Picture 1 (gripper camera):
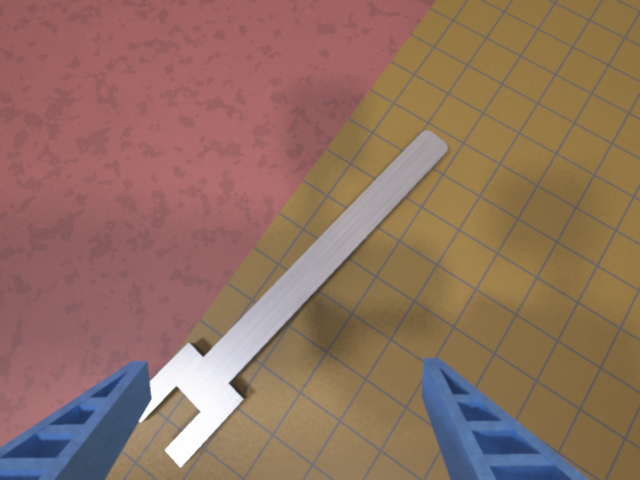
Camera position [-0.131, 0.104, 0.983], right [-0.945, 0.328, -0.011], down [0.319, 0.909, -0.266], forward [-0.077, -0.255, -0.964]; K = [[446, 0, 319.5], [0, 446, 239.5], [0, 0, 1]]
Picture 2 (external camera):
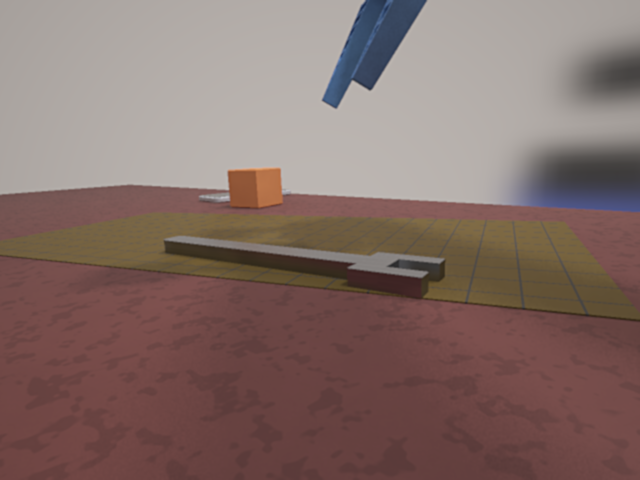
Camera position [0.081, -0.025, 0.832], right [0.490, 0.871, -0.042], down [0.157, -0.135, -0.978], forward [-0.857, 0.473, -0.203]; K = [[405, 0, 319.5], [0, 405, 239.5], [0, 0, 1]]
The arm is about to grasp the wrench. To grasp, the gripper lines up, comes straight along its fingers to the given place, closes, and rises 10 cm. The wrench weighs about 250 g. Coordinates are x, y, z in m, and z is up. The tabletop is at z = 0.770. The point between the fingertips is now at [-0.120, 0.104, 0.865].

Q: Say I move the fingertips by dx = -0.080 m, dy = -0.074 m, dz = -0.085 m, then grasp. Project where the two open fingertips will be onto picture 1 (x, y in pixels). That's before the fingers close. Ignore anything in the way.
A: [337, 169] and [478, 167]

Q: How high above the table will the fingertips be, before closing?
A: 0.010 m

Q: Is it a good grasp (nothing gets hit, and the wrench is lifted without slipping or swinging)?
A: No.
